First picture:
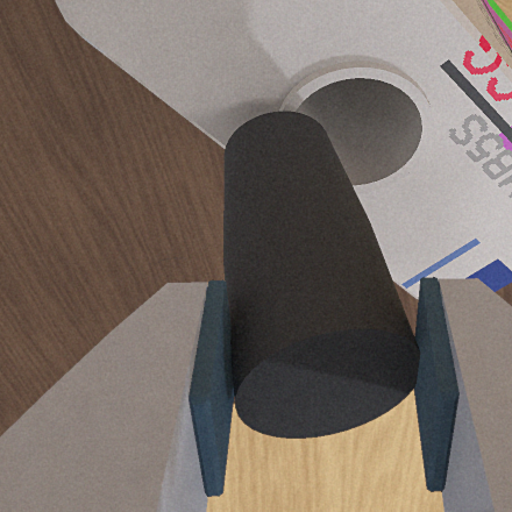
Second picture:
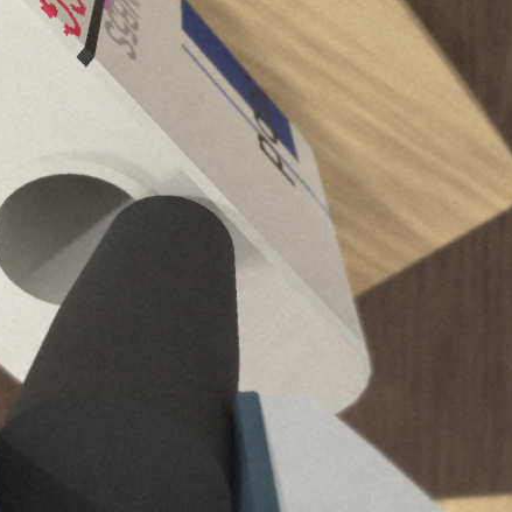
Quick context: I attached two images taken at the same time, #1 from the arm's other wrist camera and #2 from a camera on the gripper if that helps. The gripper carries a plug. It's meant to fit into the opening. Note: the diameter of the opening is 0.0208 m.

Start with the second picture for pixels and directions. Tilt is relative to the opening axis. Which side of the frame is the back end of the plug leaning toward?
Left

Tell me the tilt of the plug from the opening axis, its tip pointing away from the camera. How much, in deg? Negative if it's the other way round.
3

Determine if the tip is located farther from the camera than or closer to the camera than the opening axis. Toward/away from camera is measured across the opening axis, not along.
closer
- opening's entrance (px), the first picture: (355, 134)
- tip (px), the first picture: (277, 152)
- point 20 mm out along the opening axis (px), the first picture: (371, 227)
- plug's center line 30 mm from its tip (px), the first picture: (316, 321)
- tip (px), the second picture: (169, 252)
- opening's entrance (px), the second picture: (73, 243)
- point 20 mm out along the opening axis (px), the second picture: (55, 353)
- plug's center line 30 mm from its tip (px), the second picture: (125, 422)
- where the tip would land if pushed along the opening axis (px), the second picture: (169, 240)
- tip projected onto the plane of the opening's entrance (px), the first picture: (277, 142)

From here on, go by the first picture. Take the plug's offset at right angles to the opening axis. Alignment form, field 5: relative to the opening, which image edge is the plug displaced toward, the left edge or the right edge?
Left edge

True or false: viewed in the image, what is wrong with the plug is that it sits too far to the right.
False
